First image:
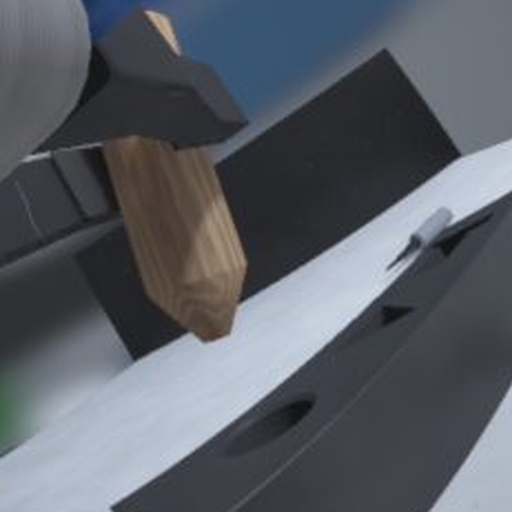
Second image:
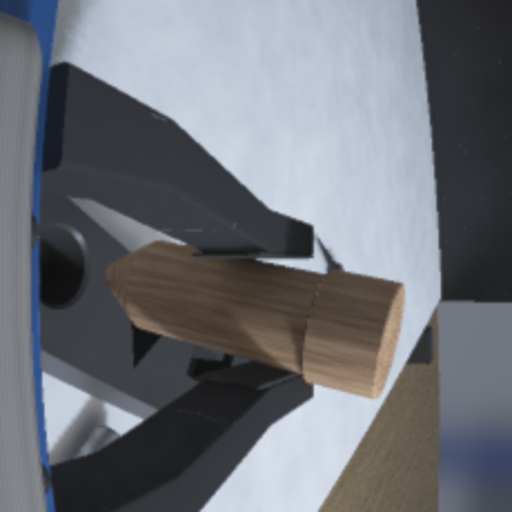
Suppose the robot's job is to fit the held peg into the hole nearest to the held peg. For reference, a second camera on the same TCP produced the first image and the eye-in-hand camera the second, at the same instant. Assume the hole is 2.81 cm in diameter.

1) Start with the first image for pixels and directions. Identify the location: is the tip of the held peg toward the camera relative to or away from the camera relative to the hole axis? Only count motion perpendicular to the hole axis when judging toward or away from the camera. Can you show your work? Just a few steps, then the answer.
The first image: tip at (216, 338), hole at (266, 424)
The second image: tip at (112, 273), hole at (59, 266)
Let g be the gap along the axis, d the offset away from the first image's camera, and s the offset to the right in the first image
s ≈ 1.2 mm
In the first image it looks 26.6 mm out along the axis: 0.96 g + 0.29 d = 26.6
In the second image it looks 2.6 mm across the axis (down is positive): -0.53 d + 0.85 s = 2.6
Solving: g = 28.6 mm, d = -3.0 mm
Answer: Toward

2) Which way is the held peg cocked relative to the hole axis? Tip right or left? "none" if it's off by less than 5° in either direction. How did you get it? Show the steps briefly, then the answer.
Tip at (216, 338)
50 mm back along its center line: (159, 164)
If it were straight, that would be at (122, 180)
The difference has a component of 40.0 px right
At about 3.62 px/mm, that's 40.0 / 3.62 = 11.0 mm
Its tail end leans asin(11.0 / 50) = 13° that way, so its tip points left
Answer: Left

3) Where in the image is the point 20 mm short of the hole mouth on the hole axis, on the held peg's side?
(228, 366)

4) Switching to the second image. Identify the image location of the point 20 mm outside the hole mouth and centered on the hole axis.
(97, 266)

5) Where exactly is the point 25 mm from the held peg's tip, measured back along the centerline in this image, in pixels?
(176, 290)

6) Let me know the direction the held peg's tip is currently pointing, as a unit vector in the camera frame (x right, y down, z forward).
[-0.93, -0.19, 0.32]

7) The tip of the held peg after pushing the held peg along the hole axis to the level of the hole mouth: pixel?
(56, 273)

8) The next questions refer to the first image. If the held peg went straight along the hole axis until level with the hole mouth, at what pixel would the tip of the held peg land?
(271, 424)

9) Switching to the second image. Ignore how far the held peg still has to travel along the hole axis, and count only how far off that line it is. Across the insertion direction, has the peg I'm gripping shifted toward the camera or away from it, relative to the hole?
It has shifted toward the camera.

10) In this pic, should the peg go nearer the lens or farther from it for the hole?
Farther
